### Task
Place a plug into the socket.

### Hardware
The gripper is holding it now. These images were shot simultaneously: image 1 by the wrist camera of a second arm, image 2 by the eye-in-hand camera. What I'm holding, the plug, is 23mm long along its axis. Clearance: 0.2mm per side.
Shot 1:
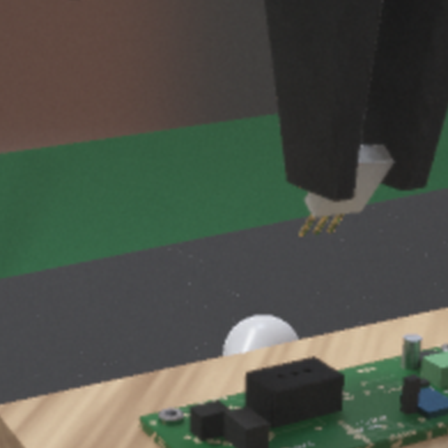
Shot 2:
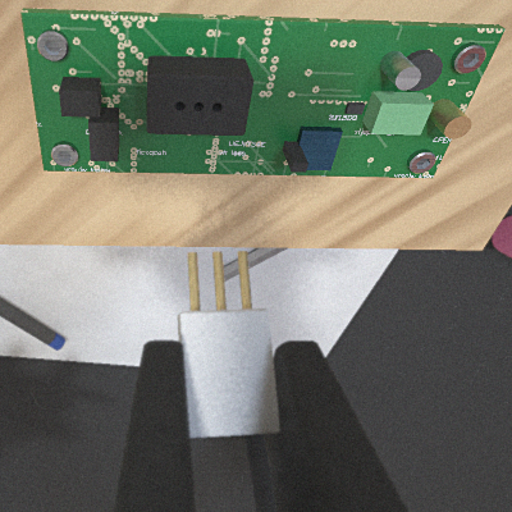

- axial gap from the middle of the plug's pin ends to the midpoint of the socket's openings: 34 mm
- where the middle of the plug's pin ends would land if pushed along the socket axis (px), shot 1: [307, 380]
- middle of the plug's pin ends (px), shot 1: [315, 232]
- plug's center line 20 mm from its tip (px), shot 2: [228, 407]
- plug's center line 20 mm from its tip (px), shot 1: [358, 164]
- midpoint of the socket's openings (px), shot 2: [198, 107]
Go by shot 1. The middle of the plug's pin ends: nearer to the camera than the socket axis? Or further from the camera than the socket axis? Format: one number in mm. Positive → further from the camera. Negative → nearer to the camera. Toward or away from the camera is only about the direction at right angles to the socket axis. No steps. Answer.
-4
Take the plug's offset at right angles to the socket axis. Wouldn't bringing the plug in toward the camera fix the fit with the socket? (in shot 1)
No
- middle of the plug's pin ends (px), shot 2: [217, 252]
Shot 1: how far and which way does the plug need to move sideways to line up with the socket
3 mm left
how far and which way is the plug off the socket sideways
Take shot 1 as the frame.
3 mm right
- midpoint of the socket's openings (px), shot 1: [294, 373]
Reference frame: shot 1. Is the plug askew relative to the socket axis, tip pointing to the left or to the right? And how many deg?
left, 21°
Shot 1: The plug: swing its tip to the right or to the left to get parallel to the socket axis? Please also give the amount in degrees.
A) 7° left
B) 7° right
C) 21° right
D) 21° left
C
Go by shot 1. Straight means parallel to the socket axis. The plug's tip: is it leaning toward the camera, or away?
away
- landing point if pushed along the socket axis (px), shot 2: [197, 128]
